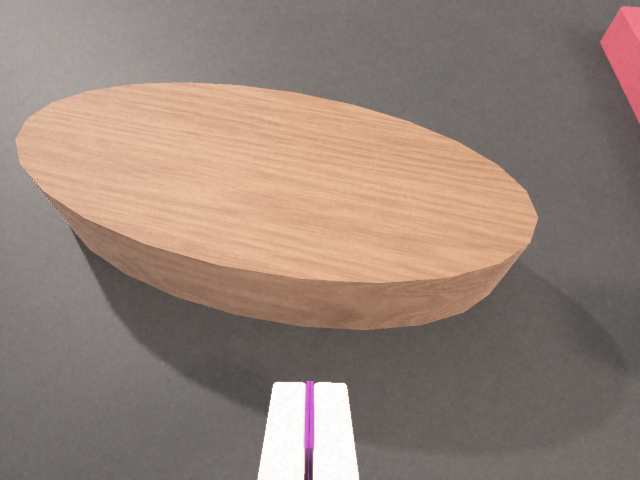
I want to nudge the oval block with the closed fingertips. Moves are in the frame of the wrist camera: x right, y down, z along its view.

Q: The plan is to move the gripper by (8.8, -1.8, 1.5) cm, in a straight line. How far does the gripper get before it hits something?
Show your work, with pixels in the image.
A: Path of the gripper's tip: (309, 405) to (577, 333)
Height above the table: 1.9 cm to 1.9 cm
Nothing is in the way.
Answer: All the way

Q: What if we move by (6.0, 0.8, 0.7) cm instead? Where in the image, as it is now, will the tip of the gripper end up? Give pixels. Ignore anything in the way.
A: (503, 422)
